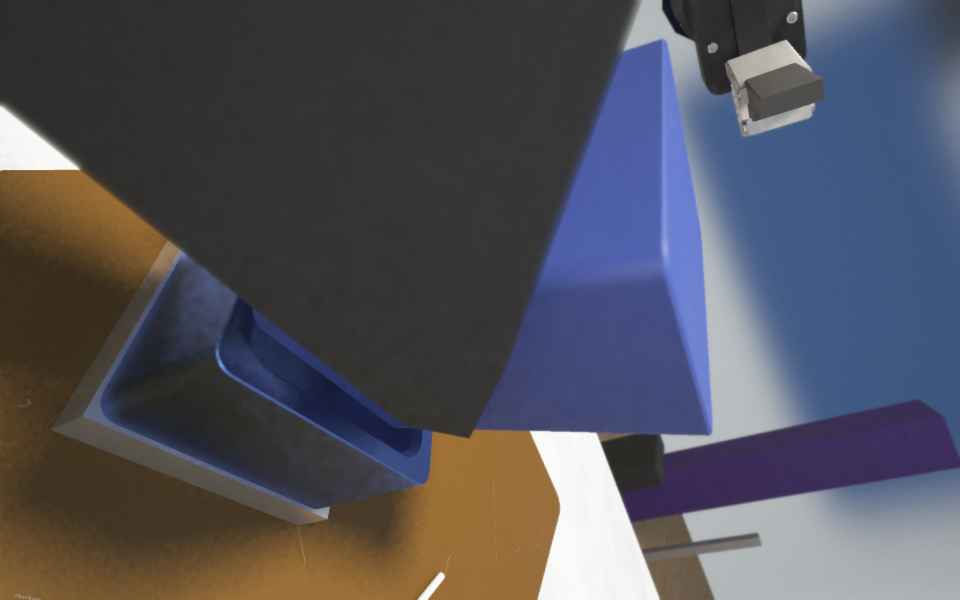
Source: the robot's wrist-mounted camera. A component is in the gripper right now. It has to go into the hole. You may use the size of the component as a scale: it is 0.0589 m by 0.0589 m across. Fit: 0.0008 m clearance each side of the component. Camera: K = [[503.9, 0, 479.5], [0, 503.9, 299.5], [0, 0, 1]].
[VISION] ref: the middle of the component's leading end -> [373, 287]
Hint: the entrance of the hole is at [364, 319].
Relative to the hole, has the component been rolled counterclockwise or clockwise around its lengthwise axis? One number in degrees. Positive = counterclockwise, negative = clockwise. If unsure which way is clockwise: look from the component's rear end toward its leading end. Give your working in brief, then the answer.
Across its leading end, its midline runs from [334, 385] to [404, 210]
Matched to the hole, that would run from [333, 384] to [405, 211]
So it's rolled about 1° counterclockwise
=> 1
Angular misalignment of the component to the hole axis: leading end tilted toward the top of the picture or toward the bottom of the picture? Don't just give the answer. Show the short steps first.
Leading end at [373, 287]
50 mm back along its center line: [546, 263]
If it were straight, that would be at [540, 214]
The difference has a component of 47.2 px toward the bottom of the picture
At about 4.35 px/mm, that's 47.2 / 4.35 = 10.9 mm
Its rear end leans asin(10.9 / 50) = 13° that way, so its leading end points toward the top of the picture
=> Up
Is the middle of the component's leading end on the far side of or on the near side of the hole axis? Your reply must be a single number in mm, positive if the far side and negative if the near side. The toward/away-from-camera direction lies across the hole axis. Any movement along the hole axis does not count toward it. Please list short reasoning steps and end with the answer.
Leading end at [373, 287], hole at [364, 319]
Gap along the axis ≈ 11.1 mm
Pushed straight in, it lands at [342, 300]
Its miss has a component of 13.1 px to the near side
Scale that way ≈ 2.1 px/mm
Offset = 13.1 / 2.1 = 6.2 mm
=> -6.2
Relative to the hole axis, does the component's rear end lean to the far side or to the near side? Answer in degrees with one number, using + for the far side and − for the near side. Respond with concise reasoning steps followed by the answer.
If it were straight, the component would be seen about 57° from end-on
It's seen about 51° from end-on
Its rear end leans 57 - 51 = 6° to the near side, so its leading end points to the far side
=> -6
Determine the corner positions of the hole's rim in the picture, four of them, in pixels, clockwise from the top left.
[313, 183], [430, 300], [416, 456], [251, 351]
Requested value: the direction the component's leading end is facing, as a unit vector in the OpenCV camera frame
[-0.88, 0.10, 0.46]
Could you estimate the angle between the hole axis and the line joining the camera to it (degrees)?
55°
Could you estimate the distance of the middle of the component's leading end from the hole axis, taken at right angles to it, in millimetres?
9.6 mm
